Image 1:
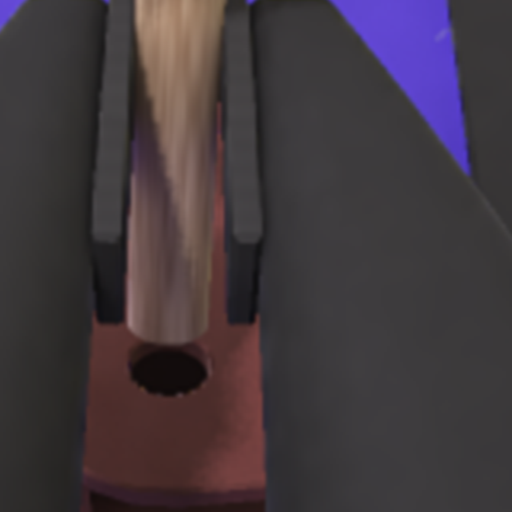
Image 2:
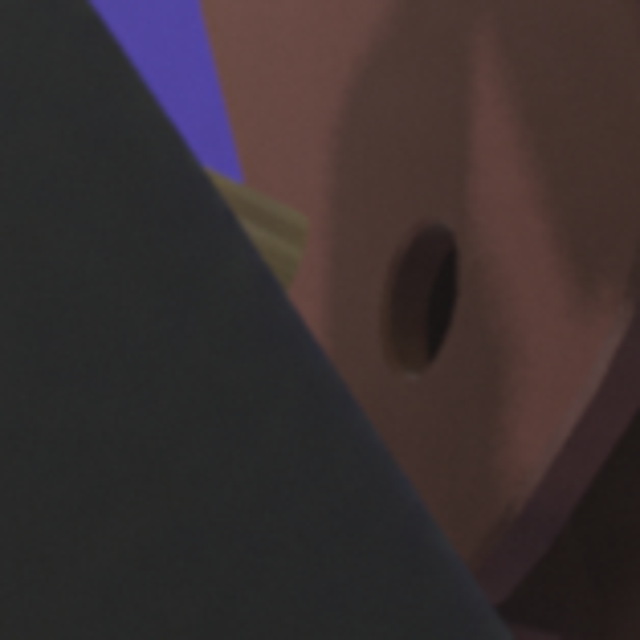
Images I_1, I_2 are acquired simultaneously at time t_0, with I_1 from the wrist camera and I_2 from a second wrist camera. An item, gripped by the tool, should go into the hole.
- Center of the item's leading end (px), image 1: (167, 322)
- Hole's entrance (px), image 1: (169, 363)
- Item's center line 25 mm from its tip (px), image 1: (178, 64)
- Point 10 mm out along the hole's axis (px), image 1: (170, 292)
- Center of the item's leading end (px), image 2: (276, 281)
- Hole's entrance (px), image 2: (418, 295)
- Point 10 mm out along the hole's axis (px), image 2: (235, 239)
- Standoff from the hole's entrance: 7.9 mm
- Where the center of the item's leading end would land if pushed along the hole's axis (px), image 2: (423, 326)
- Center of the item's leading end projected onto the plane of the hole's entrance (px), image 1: (167, 378)
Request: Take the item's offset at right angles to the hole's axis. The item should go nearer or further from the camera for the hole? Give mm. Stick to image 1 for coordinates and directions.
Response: Further, 1.8 mm.
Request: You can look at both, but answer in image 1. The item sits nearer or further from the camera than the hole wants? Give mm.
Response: Nearer, 1.8 mm.
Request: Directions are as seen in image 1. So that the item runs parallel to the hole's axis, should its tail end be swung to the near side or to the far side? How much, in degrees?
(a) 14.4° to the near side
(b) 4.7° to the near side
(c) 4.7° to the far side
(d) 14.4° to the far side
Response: a
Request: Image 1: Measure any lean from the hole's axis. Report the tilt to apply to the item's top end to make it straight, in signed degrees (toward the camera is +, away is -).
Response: +14.4°
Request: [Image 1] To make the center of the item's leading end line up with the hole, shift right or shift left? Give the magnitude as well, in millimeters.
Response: Right, 0.2 mm
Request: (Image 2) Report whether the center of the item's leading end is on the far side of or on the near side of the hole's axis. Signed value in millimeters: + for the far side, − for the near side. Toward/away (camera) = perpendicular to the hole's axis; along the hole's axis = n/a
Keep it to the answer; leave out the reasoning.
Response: -1.3
